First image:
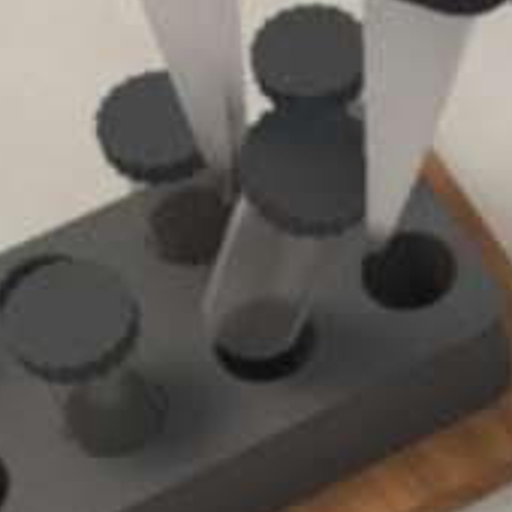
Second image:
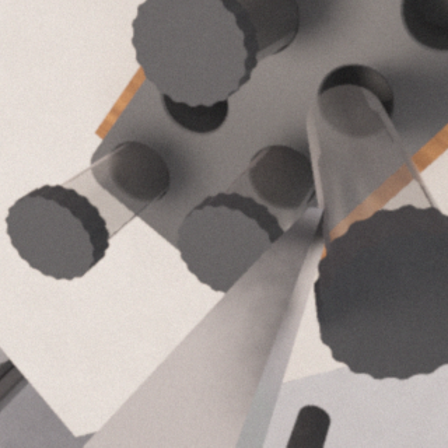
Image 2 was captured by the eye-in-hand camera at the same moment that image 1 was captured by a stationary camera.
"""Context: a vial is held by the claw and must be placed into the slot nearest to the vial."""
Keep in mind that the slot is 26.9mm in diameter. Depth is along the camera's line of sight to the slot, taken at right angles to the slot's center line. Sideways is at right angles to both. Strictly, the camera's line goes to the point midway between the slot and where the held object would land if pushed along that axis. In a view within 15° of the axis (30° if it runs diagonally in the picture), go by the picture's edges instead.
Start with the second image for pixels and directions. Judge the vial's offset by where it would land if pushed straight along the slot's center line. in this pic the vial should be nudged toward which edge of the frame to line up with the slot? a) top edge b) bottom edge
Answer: a
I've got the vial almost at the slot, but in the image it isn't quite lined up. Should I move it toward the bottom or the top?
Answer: top
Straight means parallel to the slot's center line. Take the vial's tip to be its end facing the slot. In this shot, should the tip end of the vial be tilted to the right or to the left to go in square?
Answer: It should be tilted to the right.
